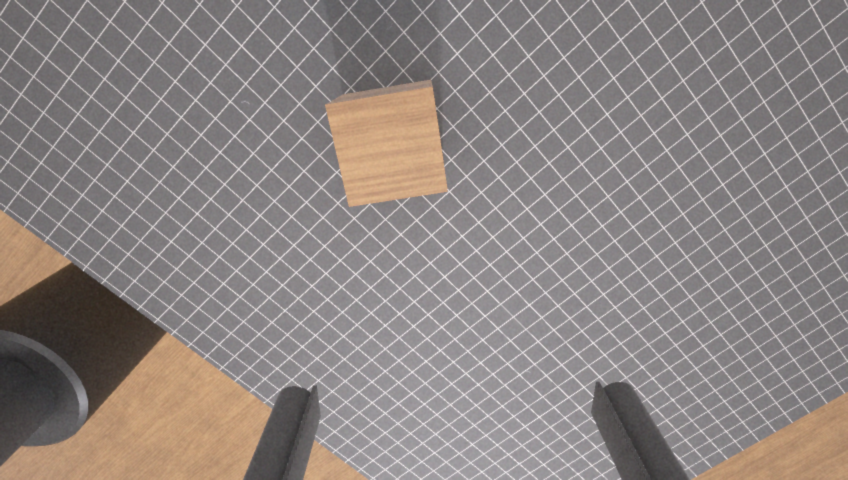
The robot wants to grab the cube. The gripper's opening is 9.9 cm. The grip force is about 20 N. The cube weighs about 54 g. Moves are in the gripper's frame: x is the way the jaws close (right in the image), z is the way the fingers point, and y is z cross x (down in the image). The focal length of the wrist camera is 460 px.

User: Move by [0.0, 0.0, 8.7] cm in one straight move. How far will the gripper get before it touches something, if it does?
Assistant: All the way

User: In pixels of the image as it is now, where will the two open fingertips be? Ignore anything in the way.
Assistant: [352, 285] and [537, 283]

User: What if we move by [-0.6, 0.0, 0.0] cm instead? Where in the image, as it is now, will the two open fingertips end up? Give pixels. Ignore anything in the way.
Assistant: [302, 400] and [576, 397]

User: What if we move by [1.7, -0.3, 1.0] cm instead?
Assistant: [369, 374] and [631, 371]
